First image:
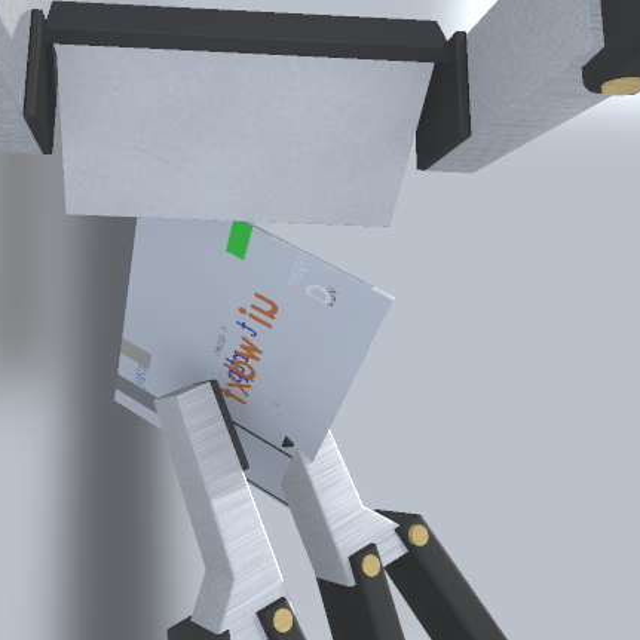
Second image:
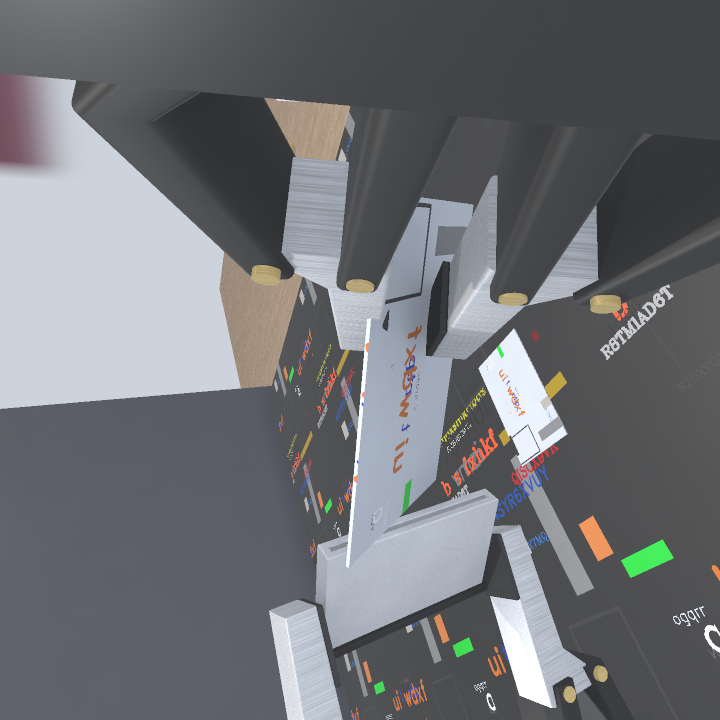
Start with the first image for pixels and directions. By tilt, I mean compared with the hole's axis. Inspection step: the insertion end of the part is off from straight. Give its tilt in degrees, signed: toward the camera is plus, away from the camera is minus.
5°

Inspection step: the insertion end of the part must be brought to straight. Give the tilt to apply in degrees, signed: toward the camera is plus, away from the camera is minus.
-5°

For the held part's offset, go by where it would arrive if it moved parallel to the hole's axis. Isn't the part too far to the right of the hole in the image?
Yes

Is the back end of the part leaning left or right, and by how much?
Left, 5°

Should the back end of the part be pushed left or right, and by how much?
Right, 5°
